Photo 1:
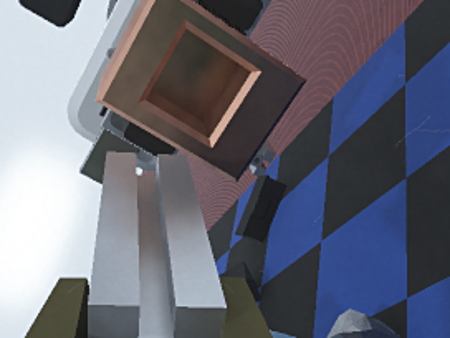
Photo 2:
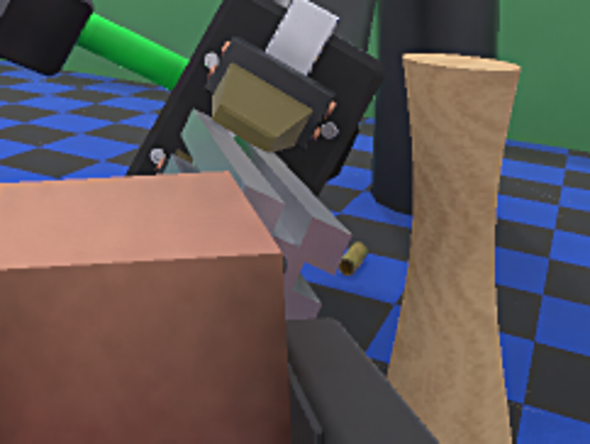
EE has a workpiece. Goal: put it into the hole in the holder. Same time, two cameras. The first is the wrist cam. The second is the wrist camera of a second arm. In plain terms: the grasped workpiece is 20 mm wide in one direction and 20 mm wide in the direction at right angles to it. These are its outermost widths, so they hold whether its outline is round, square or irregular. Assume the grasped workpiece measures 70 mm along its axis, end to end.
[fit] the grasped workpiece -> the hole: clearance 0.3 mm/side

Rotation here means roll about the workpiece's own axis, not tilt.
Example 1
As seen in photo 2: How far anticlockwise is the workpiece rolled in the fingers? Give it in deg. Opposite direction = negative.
4
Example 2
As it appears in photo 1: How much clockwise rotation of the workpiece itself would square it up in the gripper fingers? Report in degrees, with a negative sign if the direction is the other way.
-4
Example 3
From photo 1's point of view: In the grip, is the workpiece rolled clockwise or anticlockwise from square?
clockwise
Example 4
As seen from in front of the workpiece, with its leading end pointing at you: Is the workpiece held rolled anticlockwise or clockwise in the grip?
anticlockwise
